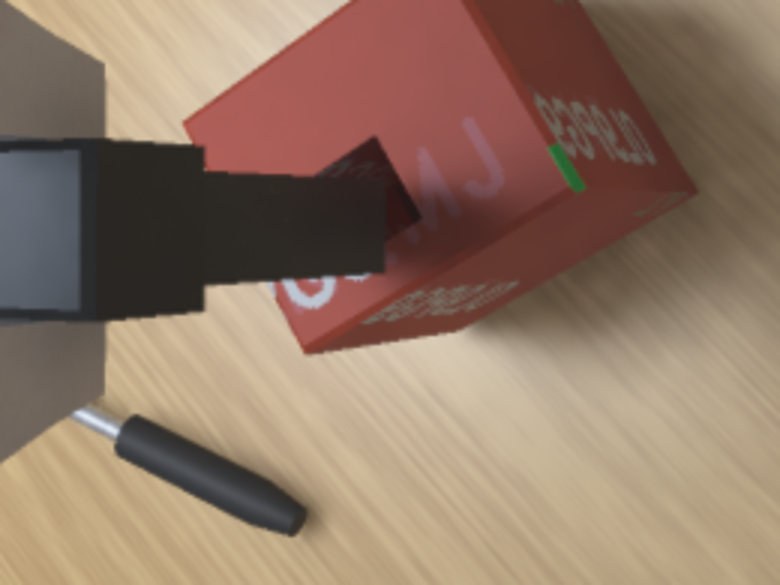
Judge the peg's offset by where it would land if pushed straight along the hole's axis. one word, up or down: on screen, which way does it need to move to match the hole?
up
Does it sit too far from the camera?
No.
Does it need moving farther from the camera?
Yes.
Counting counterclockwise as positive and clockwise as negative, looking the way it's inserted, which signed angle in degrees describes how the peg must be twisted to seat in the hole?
31°
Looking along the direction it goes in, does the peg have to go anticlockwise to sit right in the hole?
Yes
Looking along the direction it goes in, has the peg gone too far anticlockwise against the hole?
No
